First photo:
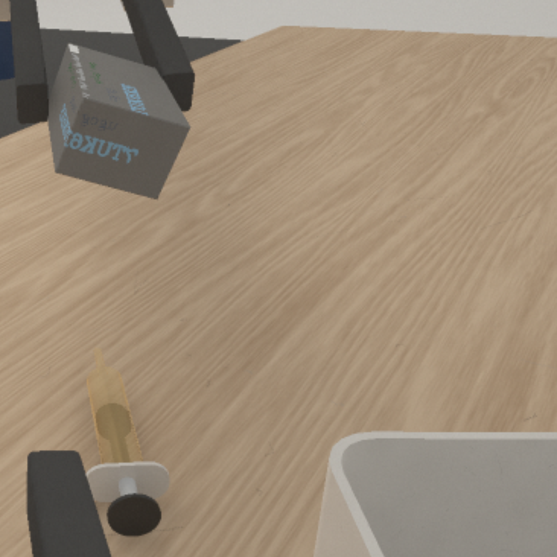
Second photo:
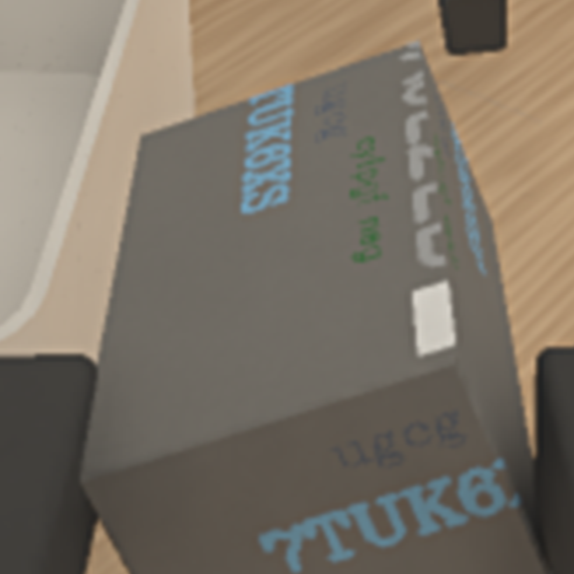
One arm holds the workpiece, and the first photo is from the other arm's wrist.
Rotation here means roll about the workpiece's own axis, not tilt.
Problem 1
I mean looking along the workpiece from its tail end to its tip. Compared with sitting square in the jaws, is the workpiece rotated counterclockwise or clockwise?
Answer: counterclockwise

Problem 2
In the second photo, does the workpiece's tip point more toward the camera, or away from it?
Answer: away

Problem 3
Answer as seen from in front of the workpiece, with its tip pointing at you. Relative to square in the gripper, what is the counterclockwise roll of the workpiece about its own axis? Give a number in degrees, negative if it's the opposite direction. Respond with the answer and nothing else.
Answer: -21

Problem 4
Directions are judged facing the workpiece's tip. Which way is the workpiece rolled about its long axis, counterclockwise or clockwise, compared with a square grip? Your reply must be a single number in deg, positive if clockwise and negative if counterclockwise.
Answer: 21

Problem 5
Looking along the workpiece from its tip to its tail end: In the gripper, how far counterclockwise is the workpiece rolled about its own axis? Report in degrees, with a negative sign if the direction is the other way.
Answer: -21

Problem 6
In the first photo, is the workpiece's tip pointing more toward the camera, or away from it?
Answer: toward
